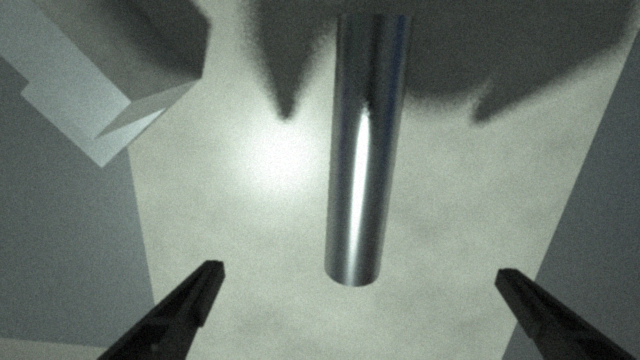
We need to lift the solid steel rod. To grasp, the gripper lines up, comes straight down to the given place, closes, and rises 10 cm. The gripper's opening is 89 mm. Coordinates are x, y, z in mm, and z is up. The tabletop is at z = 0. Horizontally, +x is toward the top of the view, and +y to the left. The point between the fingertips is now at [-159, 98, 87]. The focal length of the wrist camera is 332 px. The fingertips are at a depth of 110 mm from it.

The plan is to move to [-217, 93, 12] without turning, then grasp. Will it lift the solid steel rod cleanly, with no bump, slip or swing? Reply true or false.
false

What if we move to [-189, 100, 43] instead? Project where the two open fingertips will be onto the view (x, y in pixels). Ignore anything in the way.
[253, 260] and [437, 265]

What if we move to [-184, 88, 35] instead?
[280, 242] and [458, 247]

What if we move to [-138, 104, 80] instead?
[205, 204] and [481, 210]

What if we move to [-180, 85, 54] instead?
[280, 260] and [481, 265]
